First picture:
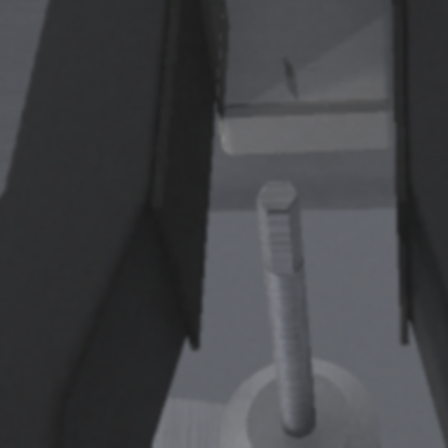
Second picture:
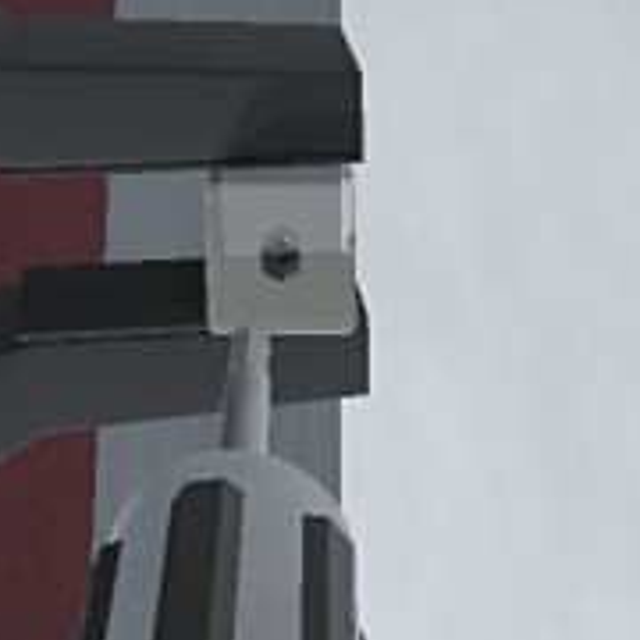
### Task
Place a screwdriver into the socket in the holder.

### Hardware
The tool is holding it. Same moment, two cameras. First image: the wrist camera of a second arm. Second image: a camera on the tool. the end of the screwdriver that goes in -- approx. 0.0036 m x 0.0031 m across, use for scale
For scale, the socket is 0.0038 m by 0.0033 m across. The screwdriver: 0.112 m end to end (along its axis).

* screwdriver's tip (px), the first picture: (277, 195)
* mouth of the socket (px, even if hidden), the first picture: (311, 86)
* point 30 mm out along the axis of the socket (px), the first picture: (328, 280)
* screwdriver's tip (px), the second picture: (250, 342)
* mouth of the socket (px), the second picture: (281, 260)
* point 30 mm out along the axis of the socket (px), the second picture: (273, 375)
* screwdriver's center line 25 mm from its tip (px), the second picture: (241, 456)
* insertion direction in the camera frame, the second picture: [-0.02, -0.49, 0.87]
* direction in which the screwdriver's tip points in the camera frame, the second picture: [-0.03, -0.50, 0.86]
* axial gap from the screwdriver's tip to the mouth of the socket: 11.8 mm
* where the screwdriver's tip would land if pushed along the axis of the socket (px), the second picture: (254, 299)
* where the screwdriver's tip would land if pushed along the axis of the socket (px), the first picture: (267, 113)
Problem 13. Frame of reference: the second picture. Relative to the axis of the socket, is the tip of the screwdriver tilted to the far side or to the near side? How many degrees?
near side, 1°
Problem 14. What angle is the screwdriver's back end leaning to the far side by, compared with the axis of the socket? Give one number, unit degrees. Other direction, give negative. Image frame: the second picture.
1
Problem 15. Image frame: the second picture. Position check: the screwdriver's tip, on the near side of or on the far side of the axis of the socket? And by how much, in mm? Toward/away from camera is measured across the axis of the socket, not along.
far side, 3.7 mm
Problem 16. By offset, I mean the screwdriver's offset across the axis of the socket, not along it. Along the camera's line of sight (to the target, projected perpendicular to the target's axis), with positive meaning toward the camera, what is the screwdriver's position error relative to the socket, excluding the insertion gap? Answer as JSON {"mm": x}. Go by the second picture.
{"mm": -3.7}
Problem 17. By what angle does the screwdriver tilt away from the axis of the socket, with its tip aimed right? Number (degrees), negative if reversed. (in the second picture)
0
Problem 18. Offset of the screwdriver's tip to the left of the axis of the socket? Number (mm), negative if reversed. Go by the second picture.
2.0
